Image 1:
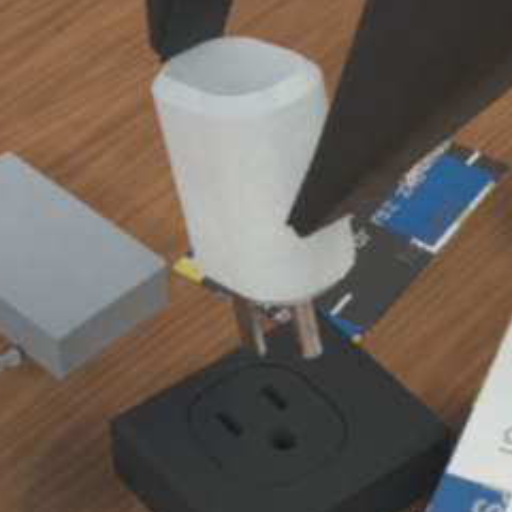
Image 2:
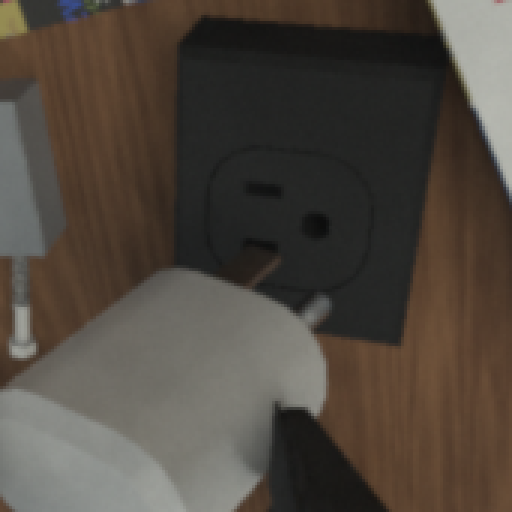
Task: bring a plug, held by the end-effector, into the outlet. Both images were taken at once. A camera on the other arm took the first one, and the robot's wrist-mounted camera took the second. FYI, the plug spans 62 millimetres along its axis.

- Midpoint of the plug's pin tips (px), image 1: [293, 344]
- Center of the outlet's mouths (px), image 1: [266, 423]
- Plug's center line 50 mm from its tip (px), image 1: [244, 123]
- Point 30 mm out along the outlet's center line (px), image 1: [269, 330]
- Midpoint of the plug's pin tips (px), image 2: [289, 292]
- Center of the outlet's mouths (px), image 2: [286, 221]
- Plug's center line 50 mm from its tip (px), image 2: [118, 449]
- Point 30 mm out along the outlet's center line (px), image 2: [255, 298]
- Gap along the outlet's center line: 29.5 mm
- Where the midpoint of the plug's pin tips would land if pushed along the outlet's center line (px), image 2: [316, 217]
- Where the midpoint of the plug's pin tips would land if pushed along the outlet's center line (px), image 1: [289, 435]
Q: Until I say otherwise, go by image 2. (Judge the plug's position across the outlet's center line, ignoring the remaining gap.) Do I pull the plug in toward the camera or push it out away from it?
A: Push it out away from the camera, 3.2 mm.
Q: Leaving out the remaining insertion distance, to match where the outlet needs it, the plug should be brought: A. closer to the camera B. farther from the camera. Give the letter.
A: B
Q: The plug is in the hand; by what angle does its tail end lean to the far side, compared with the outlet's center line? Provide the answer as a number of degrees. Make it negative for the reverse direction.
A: 5
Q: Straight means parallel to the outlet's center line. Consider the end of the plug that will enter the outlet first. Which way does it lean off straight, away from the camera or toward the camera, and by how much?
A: Toward the camera, 5°
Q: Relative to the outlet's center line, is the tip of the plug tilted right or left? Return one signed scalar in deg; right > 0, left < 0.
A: 18
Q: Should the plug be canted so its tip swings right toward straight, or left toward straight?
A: Left
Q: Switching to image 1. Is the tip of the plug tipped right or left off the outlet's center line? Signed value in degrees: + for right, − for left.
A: 12
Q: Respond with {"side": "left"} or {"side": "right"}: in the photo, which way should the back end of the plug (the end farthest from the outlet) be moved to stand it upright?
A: {"side": "right"}
